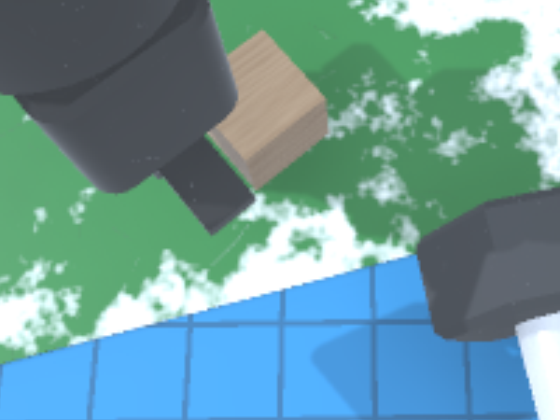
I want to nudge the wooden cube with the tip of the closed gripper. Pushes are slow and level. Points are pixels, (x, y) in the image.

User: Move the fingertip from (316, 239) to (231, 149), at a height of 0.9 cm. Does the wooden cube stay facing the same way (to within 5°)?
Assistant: No
